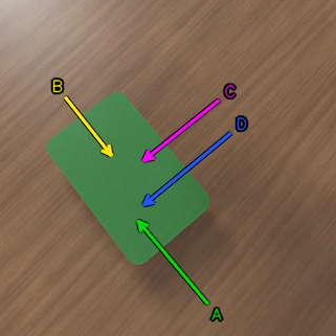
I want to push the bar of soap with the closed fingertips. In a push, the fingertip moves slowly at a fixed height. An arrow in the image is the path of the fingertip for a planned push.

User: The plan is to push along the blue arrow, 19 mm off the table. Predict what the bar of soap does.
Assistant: It slides, and turns clockwise by about 35° (seen from above).
